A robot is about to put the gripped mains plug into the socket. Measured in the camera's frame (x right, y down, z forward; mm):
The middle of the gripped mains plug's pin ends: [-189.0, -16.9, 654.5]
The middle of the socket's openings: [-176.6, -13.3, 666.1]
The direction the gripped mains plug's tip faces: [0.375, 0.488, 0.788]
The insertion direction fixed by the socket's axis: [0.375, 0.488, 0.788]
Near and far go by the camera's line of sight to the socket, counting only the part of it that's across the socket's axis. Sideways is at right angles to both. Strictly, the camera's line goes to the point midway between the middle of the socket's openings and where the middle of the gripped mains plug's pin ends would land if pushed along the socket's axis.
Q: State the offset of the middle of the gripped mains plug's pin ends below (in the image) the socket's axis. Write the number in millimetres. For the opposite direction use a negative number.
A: 7.2

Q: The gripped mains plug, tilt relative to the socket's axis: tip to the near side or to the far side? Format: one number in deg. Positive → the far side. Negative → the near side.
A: 0

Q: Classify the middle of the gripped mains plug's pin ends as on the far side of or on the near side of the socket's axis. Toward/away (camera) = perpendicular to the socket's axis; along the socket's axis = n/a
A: far side
